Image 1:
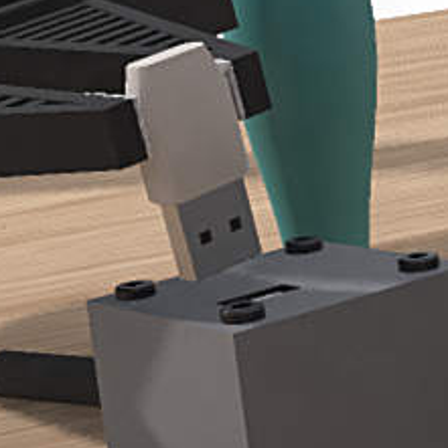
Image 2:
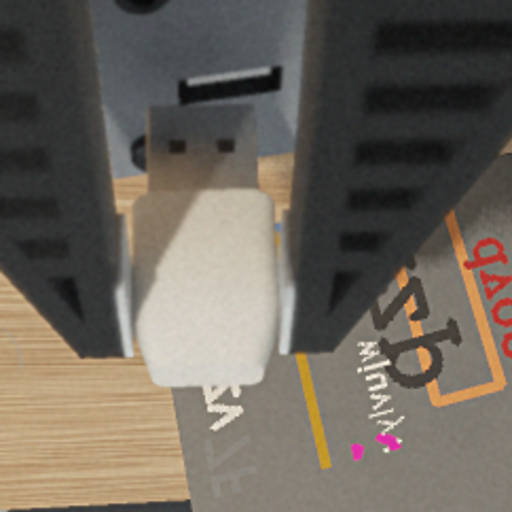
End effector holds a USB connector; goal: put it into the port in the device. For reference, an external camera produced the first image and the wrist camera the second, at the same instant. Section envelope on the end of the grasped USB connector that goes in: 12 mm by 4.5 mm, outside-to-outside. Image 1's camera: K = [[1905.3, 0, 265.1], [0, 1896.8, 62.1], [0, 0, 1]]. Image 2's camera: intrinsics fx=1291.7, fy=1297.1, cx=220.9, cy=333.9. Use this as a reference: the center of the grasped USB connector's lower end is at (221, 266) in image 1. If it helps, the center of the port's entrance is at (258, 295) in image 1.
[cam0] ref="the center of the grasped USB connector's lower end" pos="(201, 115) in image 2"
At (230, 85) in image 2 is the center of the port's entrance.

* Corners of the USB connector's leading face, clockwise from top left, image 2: (146, 104), (255, 102), (254, 126), (148, 128)
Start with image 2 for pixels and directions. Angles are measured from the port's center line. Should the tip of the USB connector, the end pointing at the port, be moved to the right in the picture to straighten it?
No
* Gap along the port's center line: 5.1 mm
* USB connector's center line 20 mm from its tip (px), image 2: (204, 271)
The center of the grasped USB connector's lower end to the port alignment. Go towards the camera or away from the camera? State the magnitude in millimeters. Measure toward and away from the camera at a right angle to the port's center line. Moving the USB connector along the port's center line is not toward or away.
Away, 2.5 mm
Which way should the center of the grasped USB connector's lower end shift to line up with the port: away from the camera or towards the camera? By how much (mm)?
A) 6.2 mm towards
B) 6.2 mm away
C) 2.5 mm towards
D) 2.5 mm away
D
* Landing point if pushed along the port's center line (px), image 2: (193, 80)
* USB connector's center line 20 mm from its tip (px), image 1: (186, 134)
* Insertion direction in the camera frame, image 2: [-0.18, -0.88, 0.45]
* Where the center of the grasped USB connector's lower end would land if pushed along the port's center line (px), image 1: (226, 300)
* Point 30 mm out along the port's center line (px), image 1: (231, 90)
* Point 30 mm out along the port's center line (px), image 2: (281, 311)
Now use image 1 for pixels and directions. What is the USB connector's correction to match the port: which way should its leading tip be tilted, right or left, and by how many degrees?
Left, 7 degrees
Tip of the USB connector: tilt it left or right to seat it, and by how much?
Left by 7°
